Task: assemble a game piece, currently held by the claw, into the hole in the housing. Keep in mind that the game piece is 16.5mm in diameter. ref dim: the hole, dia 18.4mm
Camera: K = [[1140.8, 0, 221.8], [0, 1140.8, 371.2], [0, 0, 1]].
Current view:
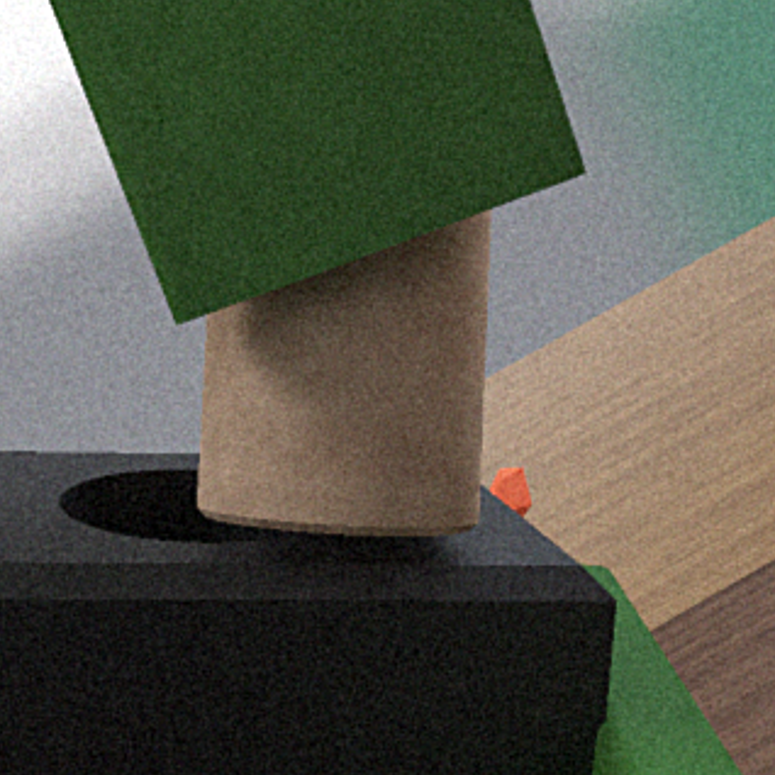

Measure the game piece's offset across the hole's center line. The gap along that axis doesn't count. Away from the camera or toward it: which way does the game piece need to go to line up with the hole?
away
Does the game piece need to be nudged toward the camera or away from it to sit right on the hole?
Away from it
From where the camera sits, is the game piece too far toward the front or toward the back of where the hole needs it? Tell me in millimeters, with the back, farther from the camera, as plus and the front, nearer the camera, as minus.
-9 mm
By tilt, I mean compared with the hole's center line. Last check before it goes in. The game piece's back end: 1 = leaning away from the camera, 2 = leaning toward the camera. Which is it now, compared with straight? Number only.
1
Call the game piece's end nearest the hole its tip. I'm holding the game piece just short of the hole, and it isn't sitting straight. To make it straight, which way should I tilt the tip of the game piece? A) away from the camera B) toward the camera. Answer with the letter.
A
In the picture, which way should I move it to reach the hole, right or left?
left
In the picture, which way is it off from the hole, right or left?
right
